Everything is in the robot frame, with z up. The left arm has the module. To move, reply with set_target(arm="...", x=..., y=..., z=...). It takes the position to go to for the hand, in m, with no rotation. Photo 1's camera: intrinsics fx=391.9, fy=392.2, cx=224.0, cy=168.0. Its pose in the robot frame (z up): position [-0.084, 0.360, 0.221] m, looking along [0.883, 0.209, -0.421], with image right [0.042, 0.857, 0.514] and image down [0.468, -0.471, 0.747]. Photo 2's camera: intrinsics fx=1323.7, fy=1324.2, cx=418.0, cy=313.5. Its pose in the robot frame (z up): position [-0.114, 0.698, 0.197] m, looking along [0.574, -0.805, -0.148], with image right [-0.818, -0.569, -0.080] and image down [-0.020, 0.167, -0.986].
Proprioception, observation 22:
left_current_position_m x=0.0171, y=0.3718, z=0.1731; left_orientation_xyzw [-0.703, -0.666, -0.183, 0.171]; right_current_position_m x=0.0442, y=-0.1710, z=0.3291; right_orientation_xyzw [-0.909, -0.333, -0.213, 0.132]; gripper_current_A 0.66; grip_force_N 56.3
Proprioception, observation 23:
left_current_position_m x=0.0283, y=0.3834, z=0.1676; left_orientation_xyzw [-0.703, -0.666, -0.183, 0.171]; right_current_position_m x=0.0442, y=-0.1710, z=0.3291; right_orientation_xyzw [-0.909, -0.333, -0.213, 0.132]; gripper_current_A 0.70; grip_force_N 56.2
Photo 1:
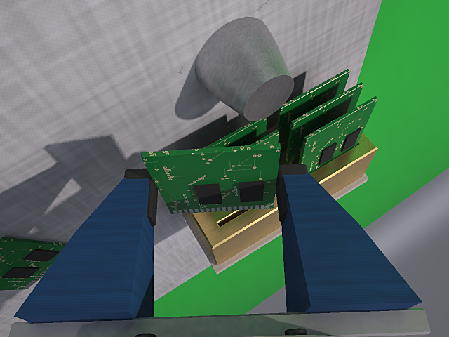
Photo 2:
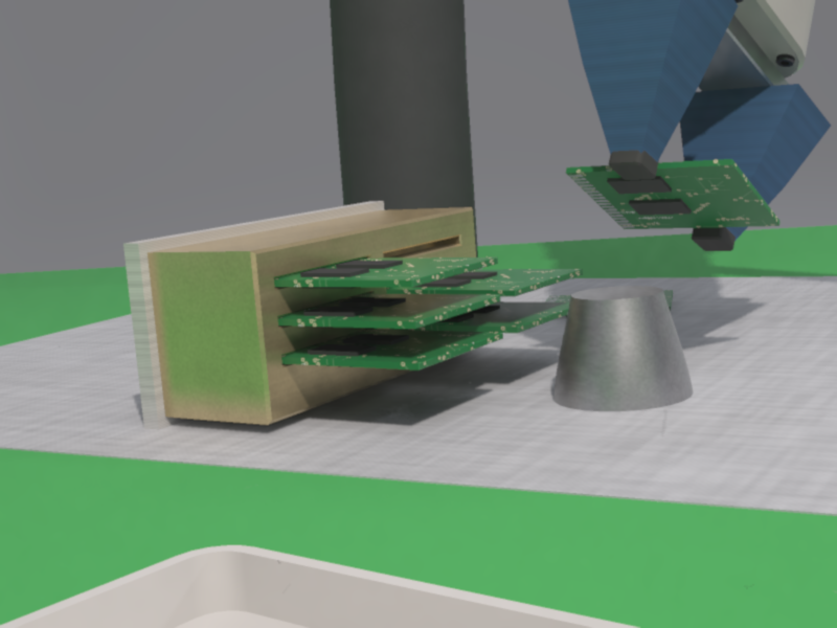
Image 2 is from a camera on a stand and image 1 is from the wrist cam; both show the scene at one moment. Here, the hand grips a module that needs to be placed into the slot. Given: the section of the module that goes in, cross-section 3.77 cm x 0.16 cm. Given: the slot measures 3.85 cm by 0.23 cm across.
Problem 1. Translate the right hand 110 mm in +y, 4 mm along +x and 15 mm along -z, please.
set_target(arm="right", x=0.0482, y=-0.0610, z=0.3141)

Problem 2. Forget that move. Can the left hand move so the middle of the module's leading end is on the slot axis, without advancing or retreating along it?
set_target(arm="left", x=0.0277, y=0.4030, z=0.1575)
